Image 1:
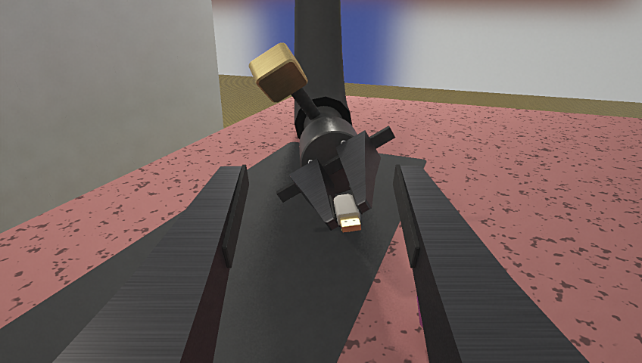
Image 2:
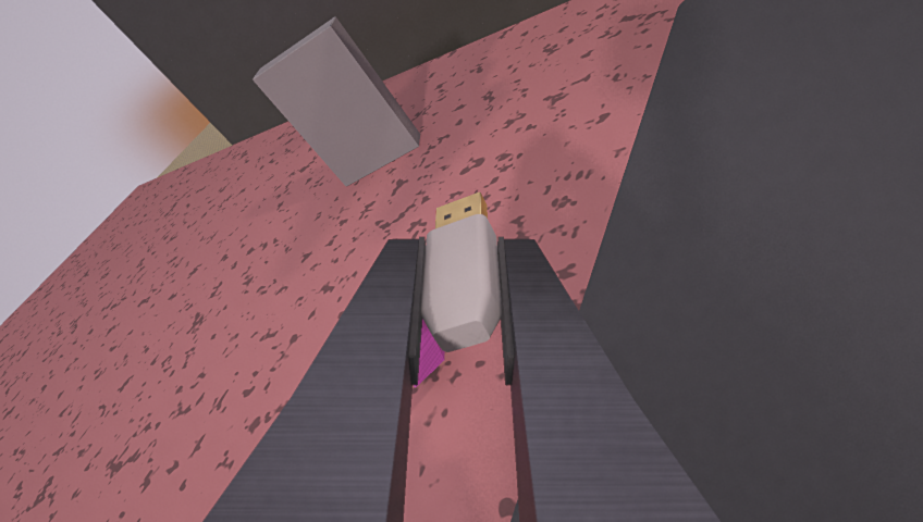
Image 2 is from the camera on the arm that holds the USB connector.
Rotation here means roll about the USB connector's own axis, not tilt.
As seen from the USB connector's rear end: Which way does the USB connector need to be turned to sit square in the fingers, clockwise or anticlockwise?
Clockwise
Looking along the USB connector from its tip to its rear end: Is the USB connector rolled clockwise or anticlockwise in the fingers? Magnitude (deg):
Clockwise, 24°
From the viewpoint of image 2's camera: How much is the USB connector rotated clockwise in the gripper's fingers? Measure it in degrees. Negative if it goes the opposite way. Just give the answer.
-24
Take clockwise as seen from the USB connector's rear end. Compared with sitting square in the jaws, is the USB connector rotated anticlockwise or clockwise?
Anticlockwise
